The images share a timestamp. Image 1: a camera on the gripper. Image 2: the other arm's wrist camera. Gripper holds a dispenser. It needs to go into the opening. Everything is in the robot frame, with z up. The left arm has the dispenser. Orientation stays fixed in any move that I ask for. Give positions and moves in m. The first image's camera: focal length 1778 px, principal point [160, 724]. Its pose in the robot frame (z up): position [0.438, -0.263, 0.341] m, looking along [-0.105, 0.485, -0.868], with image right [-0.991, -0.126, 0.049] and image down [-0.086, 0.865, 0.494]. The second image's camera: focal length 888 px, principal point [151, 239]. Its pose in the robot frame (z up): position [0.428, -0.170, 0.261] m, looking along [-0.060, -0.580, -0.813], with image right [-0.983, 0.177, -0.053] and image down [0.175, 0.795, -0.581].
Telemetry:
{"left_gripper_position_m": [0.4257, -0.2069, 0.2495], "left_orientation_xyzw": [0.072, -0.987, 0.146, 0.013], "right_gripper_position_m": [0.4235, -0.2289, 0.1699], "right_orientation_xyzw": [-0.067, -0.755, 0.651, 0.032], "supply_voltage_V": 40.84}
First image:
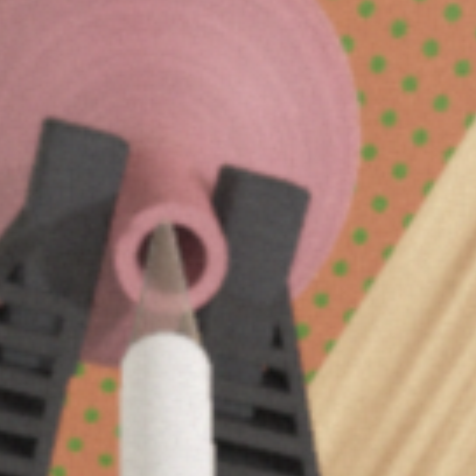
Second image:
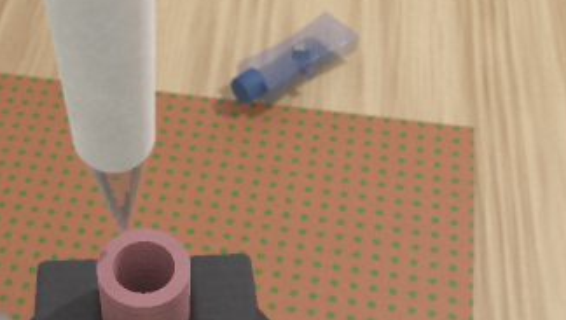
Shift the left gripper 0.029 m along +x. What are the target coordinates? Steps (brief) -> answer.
Now at [0.4257, -0.2069, 0.2495]
Move by [0.0290, 0.0000, 0.0000]
x: 0.4257 + 0.0290 = 0.4547
y: -0.2069 + 0.0000 = -0.2069
z: 0.2495 + 0.0000 = 0.2495
=> [0.4547, -0.2069, 0.2495]
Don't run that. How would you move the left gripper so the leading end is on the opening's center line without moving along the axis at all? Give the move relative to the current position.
[-0.0014, 0.0038, -0.0001]
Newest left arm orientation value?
[0.072, -0.987, 0.146, 0.013]
